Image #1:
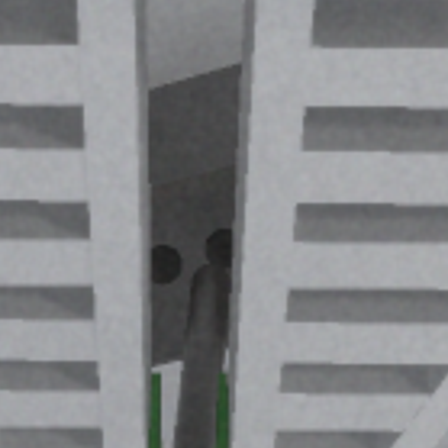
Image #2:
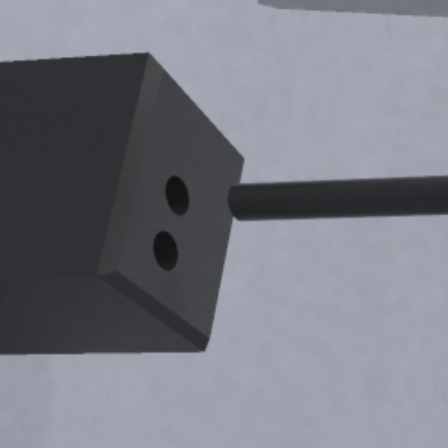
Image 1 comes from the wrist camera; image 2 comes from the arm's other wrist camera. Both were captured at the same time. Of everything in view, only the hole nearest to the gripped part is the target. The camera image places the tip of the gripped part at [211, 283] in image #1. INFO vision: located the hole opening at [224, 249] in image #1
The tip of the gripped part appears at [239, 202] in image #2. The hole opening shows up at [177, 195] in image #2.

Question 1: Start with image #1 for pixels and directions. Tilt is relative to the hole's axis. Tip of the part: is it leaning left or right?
Right.

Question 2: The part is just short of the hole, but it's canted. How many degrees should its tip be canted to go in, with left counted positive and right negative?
+2.5°

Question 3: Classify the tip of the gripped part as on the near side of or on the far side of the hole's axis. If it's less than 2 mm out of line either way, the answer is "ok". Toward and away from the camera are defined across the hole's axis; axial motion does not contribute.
ok

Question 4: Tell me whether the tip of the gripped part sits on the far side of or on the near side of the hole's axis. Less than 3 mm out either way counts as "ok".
ok

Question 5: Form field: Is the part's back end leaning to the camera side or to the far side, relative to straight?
The back end leans 2.3° to the camera side.

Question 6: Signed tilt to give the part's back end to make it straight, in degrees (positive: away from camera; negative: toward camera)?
+2.3°

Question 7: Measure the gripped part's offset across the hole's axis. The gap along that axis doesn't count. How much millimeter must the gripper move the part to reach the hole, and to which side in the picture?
1.8 mm to the right
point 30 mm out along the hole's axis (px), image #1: [227, 371]
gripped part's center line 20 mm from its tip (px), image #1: [203, 361]
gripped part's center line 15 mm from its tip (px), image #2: [344, 198]
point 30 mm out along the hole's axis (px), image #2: [392, 187]
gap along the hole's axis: 9.4 mm
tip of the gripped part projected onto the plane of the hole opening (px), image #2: [172, 205]
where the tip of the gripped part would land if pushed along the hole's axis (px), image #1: [210, 248]
